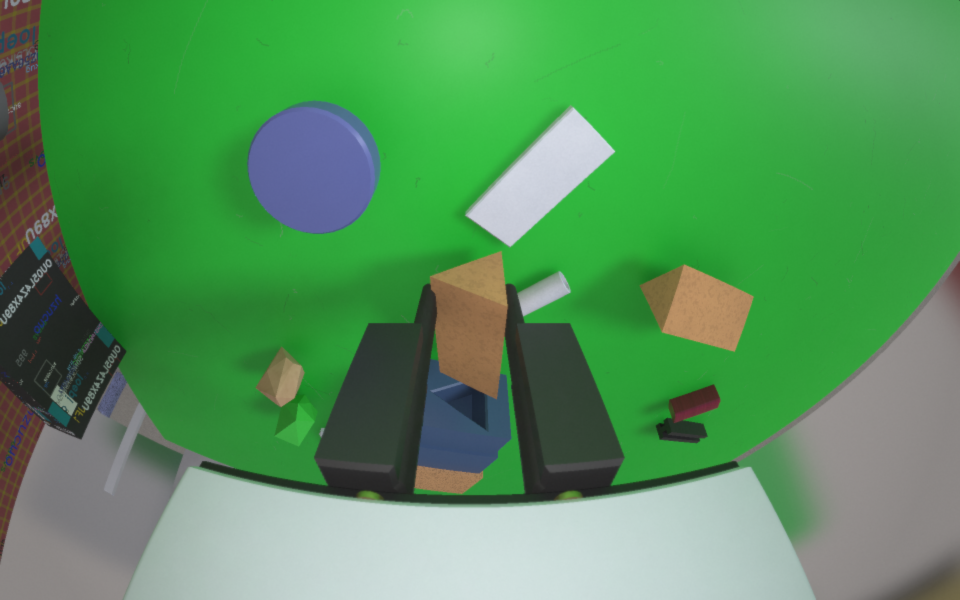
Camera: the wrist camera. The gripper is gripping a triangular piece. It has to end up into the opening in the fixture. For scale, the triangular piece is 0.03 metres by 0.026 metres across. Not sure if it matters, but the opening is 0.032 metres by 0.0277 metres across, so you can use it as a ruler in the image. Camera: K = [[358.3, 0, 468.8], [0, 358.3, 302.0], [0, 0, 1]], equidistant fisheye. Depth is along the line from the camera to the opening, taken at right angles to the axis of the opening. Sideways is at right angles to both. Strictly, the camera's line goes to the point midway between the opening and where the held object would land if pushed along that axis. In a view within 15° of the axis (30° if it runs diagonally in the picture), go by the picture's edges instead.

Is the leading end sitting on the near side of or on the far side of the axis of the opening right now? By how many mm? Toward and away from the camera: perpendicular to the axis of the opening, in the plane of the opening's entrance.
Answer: 0 mm
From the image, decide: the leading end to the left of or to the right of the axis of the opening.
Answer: Left
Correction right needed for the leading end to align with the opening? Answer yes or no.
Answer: Yes
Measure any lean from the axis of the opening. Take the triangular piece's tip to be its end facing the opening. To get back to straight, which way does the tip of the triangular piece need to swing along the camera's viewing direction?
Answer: Toward the camera
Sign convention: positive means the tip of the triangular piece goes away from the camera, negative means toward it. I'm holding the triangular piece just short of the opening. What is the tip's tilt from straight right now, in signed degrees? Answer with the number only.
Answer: 10
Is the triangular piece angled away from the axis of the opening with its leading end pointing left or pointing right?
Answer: Right
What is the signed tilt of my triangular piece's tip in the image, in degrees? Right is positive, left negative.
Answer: 17°
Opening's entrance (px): [468, 398]
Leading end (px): [476, 371]
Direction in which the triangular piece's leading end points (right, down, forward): [0.00, 0.72, 0.70]
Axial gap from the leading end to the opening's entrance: 21 mm
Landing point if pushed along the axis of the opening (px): [462, 393]
